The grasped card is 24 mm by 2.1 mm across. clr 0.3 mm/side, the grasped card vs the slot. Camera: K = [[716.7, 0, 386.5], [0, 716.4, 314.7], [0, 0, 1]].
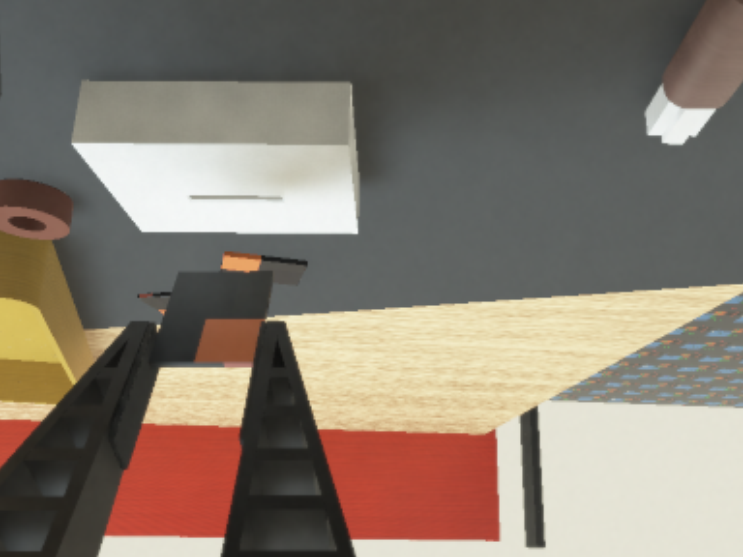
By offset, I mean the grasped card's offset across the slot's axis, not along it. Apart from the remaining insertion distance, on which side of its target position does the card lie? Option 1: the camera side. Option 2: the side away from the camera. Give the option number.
1
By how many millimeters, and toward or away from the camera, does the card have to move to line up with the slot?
2.8 mm away from the camera.
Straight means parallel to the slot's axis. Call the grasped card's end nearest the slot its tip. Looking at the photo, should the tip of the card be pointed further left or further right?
It should be pointed further left.
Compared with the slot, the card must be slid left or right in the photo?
Right
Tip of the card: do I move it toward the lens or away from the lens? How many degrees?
Toward the lens, 29°
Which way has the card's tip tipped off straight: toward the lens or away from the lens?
Away from the lens, by 29°.
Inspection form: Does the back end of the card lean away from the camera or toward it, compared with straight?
The back end leans 29° toward the camera.
